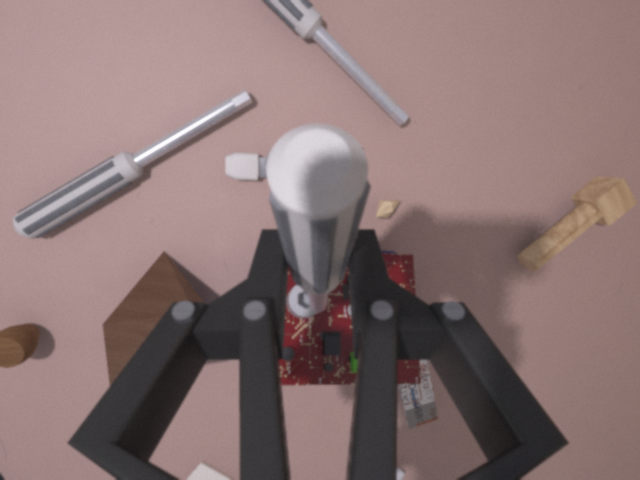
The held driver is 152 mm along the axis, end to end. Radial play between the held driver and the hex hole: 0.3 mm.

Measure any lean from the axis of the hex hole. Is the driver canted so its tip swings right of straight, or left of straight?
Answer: Right
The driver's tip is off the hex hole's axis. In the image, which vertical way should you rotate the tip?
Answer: Up
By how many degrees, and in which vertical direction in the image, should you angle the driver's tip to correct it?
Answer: 2° up
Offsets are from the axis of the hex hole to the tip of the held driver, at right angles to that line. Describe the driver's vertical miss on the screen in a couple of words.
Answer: Too far down
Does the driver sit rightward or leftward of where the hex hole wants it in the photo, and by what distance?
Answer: Rightward, 4.7 mm
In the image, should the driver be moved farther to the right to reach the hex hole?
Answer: No
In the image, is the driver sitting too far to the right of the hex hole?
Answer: Yes
